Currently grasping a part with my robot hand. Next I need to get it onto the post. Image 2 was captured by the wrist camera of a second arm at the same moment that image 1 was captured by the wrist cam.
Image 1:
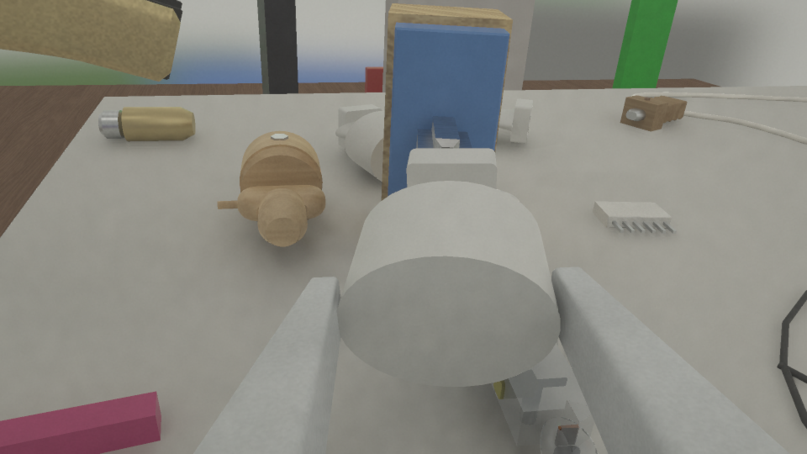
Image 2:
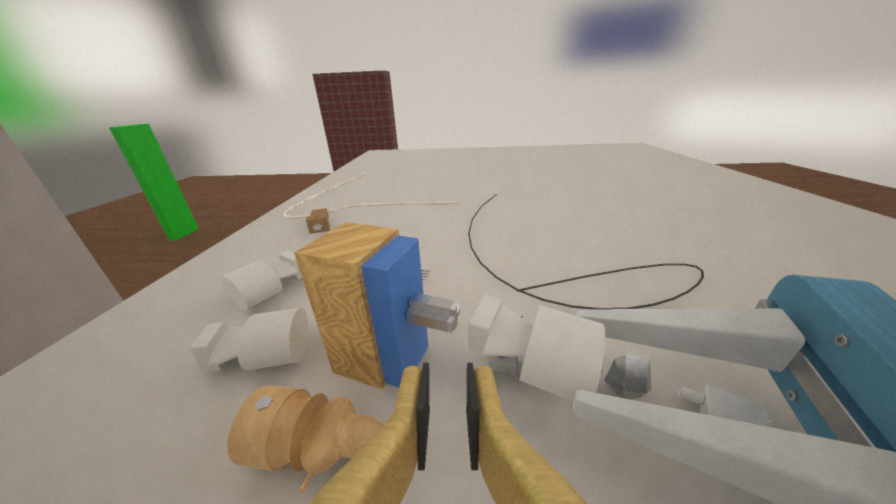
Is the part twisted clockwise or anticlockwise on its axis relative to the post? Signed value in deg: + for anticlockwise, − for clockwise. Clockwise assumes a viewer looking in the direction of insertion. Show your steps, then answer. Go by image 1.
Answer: Across its leading end, its midline runs from (411, 186) to (493, 186)
Matched to the post, that would run from (411, 183) to (493, 190)
So it's rolled about 5° anticlockwise
Answer: 5
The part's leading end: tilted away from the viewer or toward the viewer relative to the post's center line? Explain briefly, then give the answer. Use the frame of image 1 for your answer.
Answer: If it were straight, the part would be seen about 23° from end-on
It's seen about 26° from end-on
Its tail end leans 26 - 23 = 3° away from the viewer, so its leading end points toward the viewer
Answer: Toward
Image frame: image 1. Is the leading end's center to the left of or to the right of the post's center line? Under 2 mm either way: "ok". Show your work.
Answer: Leading end at (452, 186), post at (445, 168)
Gap along the axis ≈ 11.2 mm
Pushed straight on, it lands at (449, 172)
Its miss has a component of 3.6 px to the right
Scale that way ≈ 3.25 px/mm
Offset = 3.6 / 3.25 = 1.1 mm
Answer: ok
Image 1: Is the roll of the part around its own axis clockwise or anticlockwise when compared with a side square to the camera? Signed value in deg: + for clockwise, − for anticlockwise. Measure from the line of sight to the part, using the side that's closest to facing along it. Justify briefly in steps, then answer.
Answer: Across its leading end, its midline runs from (411, 186) to (493, 186)
Square to the camera, that would run from (411, 185) to (493, 188)
So it's rolled about 2° anticlockwise
Answer: -2
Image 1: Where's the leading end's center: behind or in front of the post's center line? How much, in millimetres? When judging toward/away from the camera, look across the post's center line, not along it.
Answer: 1.8 mm behind
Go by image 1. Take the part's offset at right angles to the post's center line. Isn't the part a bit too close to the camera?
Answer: No
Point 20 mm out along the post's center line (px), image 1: (449, 193)
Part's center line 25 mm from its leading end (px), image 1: (450, 230)
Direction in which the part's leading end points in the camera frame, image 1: [0.10, -0.51, 0.86]
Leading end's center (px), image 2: (476, 322)
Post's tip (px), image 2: (456, 317)
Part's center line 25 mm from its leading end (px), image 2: (520, 337)
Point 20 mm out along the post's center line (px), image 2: (491, 325)
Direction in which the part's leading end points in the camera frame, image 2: [-0.91, -0.24, 0.35]
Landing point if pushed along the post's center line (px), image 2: (457, 318)
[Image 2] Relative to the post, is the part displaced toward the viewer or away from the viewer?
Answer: Away from the viewer
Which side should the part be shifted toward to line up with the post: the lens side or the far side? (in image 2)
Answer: the lens side
